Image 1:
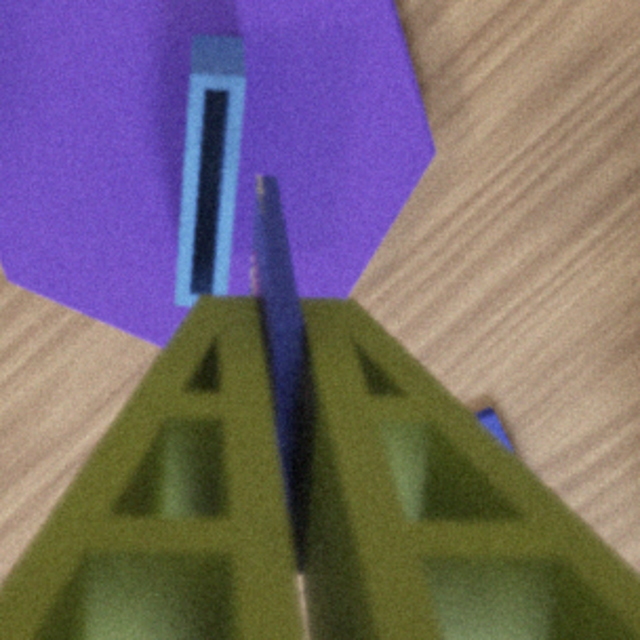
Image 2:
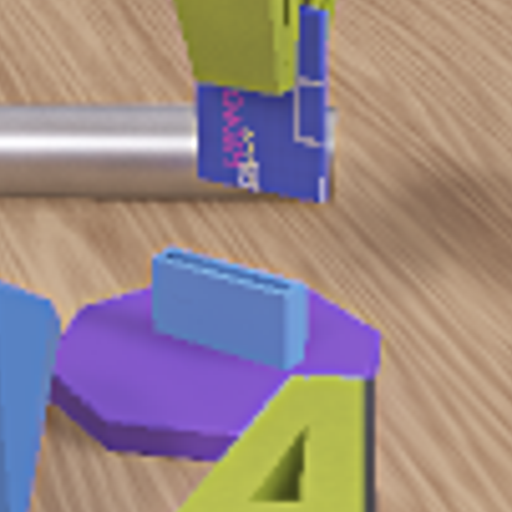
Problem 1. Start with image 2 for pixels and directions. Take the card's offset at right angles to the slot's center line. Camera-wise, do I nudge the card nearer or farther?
nearer
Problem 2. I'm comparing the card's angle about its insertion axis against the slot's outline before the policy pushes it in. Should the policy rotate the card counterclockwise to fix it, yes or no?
No.
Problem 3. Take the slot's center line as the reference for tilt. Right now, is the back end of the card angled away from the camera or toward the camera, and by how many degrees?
Away from the camera, 2 degrees
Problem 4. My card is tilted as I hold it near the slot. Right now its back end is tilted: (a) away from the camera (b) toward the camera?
a
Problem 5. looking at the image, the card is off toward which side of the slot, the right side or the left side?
the right side
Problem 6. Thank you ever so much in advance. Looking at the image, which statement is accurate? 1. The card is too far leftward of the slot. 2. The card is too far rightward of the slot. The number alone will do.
2
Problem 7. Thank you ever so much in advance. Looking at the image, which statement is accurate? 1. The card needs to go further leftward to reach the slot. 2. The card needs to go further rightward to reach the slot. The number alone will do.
1
